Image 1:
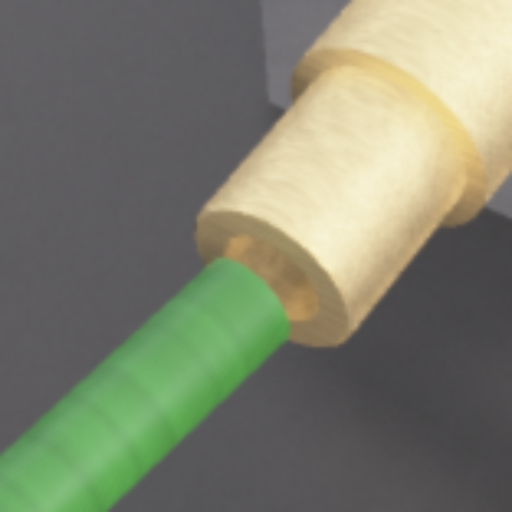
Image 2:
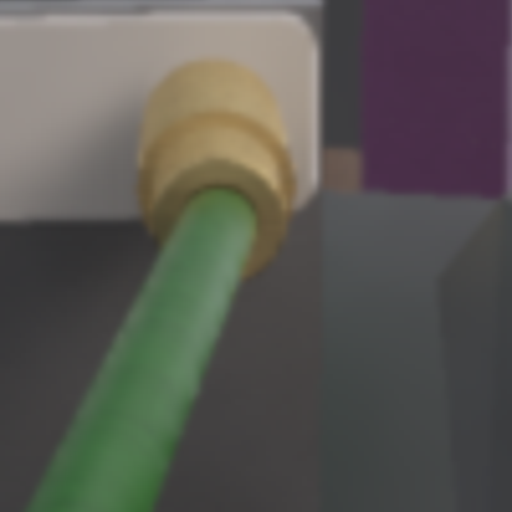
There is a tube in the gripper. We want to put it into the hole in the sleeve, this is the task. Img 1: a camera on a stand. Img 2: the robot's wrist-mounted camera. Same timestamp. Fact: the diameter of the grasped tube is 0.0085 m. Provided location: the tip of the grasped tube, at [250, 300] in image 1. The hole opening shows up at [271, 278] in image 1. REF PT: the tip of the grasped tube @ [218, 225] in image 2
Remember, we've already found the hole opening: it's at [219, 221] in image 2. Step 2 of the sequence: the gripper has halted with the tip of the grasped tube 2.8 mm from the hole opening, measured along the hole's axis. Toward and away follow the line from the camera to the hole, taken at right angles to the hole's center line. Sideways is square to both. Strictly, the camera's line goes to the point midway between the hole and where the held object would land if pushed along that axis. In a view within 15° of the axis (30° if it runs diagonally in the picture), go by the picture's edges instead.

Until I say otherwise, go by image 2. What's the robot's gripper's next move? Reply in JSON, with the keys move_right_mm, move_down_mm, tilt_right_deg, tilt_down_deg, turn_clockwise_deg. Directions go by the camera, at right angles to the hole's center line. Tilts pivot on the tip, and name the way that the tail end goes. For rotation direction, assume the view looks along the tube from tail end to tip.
{"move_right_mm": 0.1, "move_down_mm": 0.2, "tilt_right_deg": 7, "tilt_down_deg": -1, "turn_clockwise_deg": 0}
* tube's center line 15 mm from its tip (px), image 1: [120, 421]
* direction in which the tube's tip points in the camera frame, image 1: [0.63, -0.61, 0.47]
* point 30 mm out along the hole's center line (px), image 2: [225, 292]
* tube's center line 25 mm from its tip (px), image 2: [191, 285]
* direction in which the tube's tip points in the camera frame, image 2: [0.11, -0.43, 0.90]
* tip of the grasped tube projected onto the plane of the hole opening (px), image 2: [218, 219]
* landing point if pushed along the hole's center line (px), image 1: [269, 276]
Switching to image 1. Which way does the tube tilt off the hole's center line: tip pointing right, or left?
right
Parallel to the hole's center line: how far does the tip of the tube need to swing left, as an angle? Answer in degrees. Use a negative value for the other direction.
6.5
